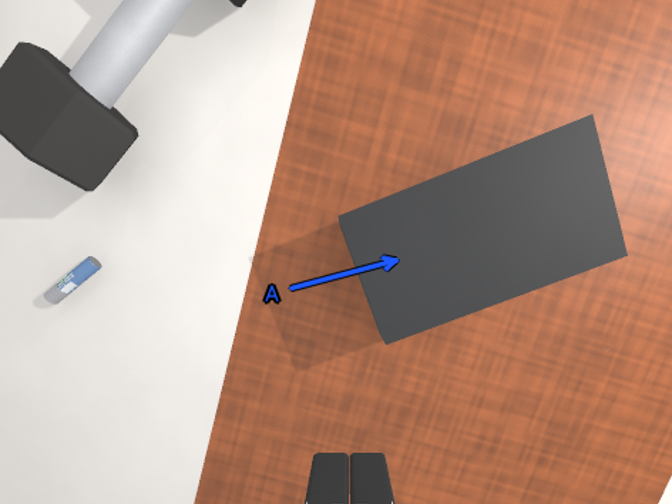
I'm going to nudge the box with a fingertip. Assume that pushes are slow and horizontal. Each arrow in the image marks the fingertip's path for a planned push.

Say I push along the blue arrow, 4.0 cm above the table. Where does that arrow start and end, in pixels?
From (291, 288) to (395, 260)

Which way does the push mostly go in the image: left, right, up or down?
right

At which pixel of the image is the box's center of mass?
(470, 239)

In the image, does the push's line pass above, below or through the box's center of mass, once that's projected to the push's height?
Through it

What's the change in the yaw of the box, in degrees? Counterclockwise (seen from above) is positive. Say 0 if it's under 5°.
0
